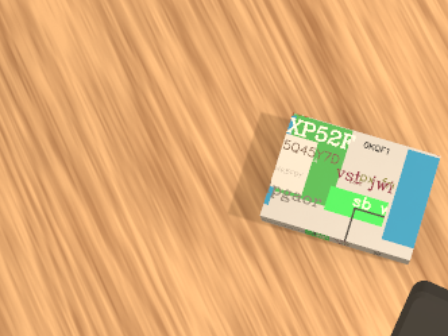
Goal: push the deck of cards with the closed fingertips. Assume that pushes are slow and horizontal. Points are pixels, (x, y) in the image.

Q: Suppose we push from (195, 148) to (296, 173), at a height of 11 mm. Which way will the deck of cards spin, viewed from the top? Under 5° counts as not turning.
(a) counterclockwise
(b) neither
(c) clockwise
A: b
